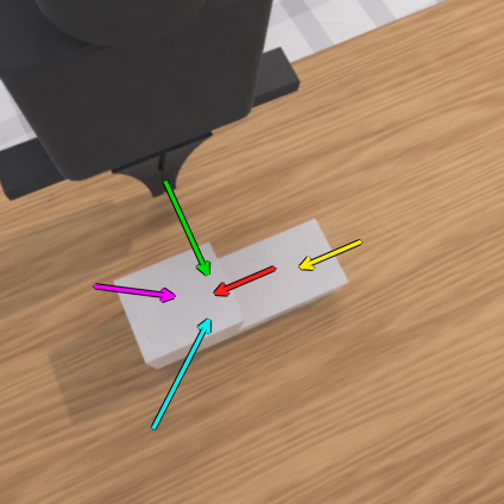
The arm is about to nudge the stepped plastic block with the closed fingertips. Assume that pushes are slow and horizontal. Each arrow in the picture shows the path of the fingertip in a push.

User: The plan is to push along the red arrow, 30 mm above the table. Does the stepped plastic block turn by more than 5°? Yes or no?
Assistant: No
